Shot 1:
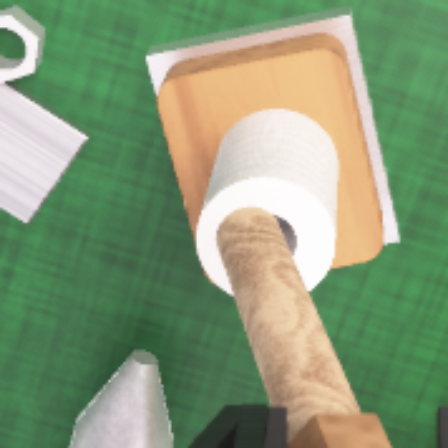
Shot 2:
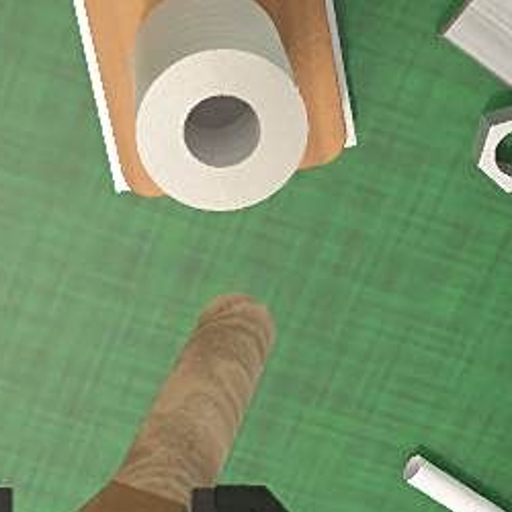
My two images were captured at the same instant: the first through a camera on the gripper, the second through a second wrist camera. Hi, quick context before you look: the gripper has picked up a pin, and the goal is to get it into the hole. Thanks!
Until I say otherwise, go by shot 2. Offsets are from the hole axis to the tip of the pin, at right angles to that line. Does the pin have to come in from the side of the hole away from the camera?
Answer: Yes
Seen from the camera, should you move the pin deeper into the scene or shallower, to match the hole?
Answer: Shallower
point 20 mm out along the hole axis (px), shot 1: (257, 297)
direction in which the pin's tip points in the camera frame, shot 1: [-0.26, -0.39, 0.88]
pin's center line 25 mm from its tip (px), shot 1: (283, 326)
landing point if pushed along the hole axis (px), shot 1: (262, 158)
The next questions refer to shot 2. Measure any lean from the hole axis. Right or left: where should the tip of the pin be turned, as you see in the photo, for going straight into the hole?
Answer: left
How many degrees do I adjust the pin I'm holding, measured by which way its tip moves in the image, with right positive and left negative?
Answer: -14°
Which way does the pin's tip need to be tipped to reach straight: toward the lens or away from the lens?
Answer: Toward the lens, by 7°.
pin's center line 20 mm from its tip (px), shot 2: (205, 397)
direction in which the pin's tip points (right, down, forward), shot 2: [0.26, -0.27, 0.93]
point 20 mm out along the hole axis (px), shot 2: (233, 185)
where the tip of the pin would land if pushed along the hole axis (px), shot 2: (220, 232)
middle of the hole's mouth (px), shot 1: (265, 241)
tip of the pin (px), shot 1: (247, 235)
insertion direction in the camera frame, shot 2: [0.00, -0.34, 0.94]
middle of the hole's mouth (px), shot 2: (221, 131)
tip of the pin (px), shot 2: (237, 328)
